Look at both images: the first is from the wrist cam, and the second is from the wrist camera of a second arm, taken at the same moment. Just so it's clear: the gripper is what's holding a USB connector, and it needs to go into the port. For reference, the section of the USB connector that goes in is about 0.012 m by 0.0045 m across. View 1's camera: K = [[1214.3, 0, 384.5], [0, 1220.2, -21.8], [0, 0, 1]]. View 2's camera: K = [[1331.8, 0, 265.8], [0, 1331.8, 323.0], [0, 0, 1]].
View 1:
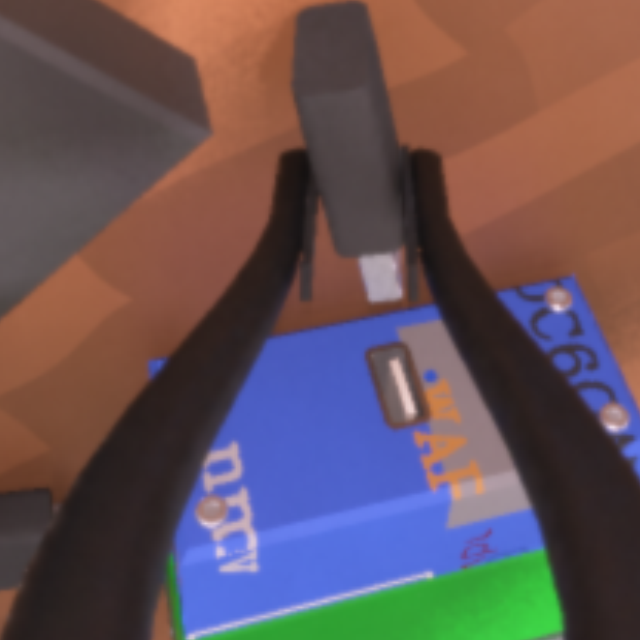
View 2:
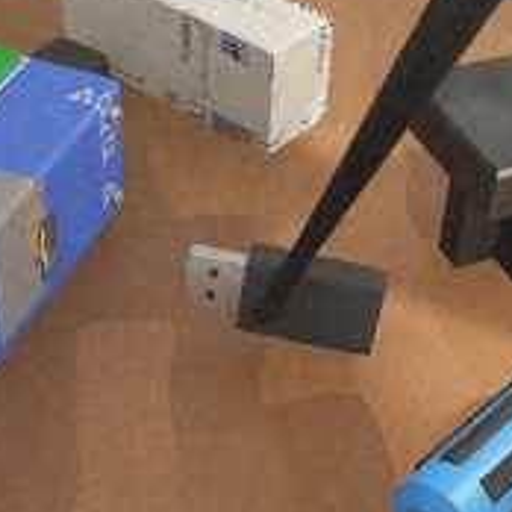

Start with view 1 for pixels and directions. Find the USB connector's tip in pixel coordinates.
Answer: [385, 266]
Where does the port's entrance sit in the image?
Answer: [397, 384]
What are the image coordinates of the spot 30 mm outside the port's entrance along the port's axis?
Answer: [412, 260]
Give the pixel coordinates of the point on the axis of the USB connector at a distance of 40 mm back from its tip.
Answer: [331, 47]
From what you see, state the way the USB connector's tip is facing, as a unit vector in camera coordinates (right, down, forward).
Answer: [0.16, 0.79, 0.59]
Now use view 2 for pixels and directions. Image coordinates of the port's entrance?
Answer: [48, 246]
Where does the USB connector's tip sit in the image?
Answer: [186, 273]
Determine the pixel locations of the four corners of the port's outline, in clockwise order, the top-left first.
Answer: [52, 215], [56, 262], [44, 277], [40, 230]
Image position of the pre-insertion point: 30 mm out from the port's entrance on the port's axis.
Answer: [180, 285]
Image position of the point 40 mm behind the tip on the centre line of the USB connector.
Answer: [377, 313]
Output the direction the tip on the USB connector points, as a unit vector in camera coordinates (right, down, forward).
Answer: [-0.98, -0.21, 0.02]
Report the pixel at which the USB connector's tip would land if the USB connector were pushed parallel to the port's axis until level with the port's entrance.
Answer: [57, 235]
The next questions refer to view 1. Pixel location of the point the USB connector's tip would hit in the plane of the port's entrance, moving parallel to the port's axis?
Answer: [372, 389]
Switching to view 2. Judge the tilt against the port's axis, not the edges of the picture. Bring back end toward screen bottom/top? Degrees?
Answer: Toward screen bottom, 4°
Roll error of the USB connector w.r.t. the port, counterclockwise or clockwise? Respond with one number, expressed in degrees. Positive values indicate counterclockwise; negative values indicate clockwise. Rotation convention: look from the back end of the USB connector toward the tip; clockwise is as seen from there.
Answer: -15
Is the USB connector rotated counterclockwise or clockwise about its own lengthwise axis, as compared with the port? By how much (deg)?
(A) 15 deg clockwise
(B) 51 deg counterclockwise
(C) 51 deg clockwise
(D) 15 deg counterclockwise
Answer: A
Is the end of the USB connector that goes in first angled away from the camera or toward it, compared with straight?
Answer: toward
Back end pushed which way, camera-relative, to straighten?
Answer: Toward the camera.
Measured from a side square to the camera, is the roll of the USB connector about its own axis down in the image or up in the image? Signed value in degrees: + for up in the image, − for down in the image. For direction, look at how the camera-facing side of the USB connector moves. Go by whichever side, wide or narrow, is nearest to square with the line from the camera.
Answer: -27
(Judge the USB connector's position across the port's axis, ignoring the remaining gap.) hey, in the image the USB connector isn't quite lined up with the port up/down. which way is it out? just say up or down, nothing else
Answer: up
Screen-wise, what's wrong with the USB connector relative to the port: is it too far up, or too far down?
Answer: It's too far up on the screen.
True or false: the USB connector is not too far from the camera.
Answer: False
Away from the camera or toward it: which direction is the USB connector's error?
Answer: Away from the camera.
